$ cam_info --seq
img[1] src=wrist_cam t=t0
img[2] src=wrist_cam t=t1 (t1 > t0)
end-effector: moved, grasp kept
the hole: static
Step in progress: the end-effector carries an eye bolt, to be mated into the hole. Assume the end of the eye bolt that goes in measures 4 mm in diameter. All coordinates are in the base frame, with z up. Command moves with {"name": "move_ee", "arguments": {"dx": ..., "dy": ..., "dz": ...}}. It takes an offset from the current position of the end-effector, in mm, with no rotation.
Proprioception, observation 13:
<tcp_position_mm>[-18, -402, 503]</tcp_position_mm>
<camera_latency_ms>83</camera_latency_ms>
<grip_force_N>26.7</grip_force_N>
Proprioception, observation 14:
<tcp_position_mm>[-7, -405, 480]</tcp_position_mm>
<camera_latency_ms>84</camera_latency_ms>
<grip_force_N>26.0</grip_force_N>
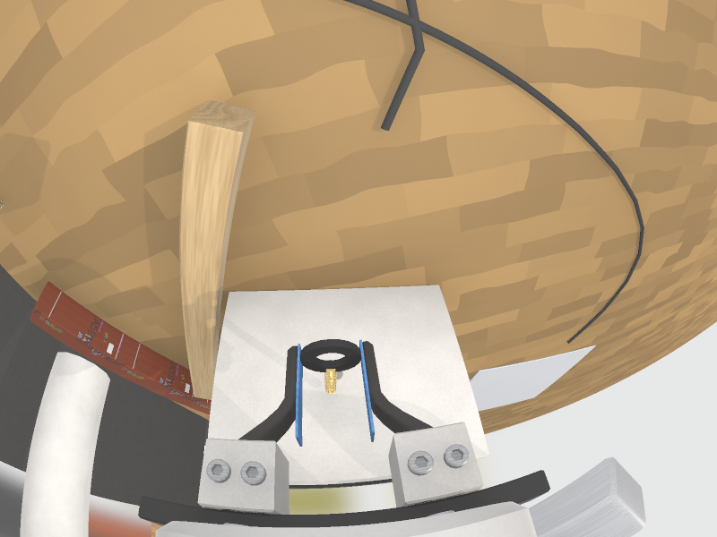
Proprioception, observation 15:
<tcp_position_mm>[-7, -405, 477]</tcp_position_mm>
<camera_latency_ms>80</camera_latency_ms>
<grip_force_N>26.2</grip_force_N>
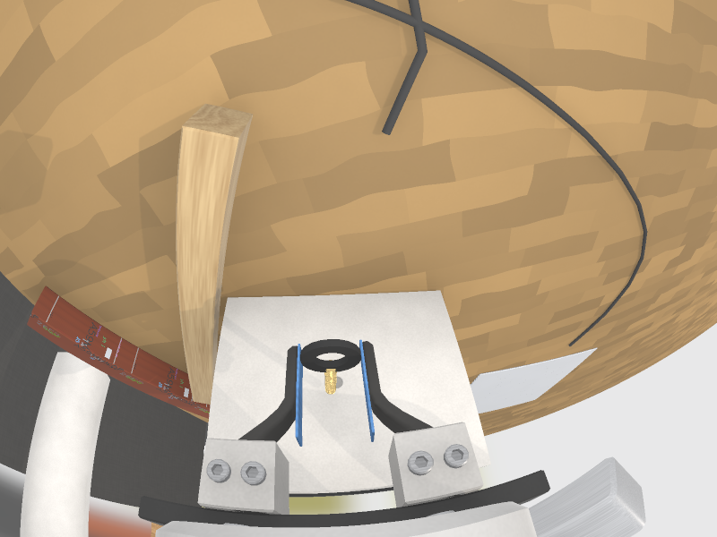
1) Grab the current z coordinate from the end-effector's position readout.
477 mm
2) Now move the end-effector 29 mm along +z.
{"name": "move_ee", "arguments": {"dx": 0, "dy": 0, "dz": 29}}
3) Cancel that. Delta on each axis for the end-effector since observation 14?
[0, 0, -3]
